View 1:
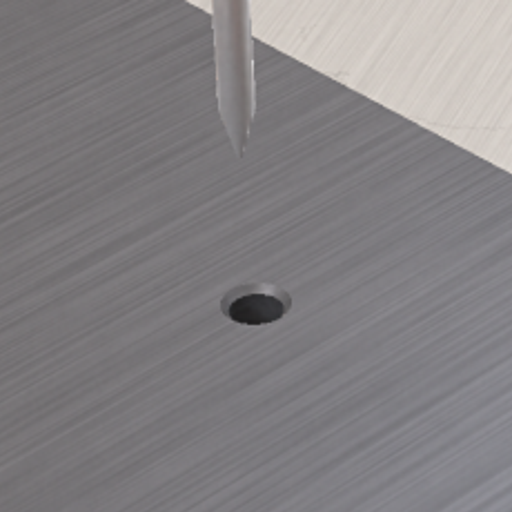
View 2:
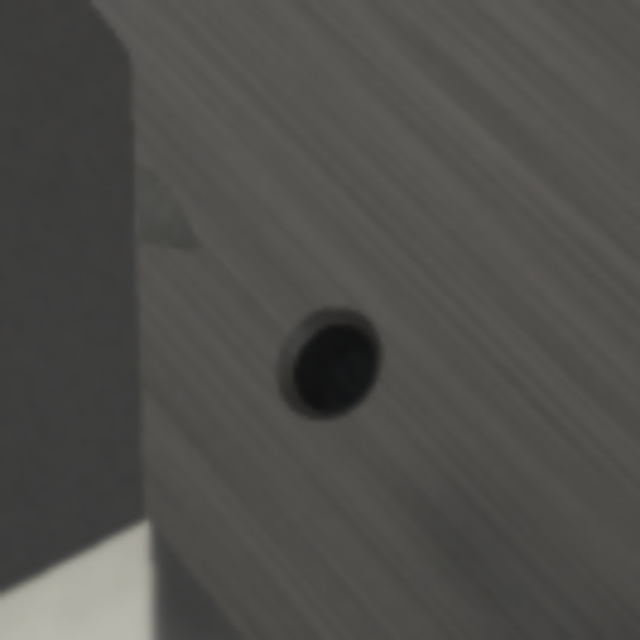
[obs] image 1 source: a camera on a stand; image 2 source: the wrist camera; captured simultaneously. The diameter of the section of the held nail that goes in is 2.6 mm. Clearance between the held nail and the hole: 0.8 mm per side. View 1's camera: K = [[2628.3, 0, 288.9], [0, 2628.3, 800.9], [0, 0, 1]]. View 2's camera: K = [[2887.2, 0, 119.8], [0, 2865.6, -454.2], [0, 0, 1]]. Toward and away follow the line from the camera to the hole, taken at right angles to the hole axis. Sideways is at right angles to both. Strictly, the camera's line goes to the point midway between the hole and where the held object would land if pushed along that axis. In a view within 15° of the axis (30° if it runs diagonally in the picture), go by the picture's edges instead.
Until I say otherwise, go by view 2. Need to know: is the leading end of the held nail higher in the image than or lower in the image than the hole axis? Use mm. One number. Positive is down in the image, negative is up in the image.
-0.3
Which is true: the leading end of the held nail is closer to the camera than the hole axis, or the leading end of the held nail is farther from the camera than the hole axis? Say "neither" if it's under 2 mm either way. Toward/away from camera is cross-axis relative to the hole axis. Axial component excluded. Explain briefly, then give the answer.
View 2: tip at (195, 247), hole at (328, 363)
View 1: tip at (239, 156), hole at (255, 303)
Let g be the gap along the axis, d the offset away from view 2's camera, and s the offset downward in view 2
s ≈ -0.3 mm
In view 2 it looks 7.4 mm out along the axis: 0.55 g + 0.84 d = 7.4
In view 1 it looks 10.4 mm out along the axis: 0.82 g - 0.43 d - 0.39 s = 10.4
Solving: g = 12.8 mm, d = 0.4 mm
=> neither
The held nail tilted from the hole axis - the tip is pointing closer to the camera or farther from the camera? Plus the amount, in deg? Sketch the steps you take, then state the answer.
If it were straight, the held nail would be seen about 37° from end-on
It's seen about 37° from end-on
Its tail end leans 37 - 37 = 0°
=> 0°
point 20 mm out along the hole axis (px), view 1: (242, 65)
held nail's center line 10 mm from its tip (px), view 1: (232, 30)
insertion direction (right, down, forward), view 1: [0.04, 0.70, 0.72]
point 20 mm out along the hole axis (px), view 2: (114, 193)
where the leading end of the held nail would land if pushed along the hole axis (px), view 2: (326, 352)
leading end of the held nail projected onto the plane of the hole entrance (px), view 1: (248, 304)
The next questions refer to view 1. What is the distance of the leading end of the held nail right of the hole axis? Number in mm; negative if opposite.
-0.5
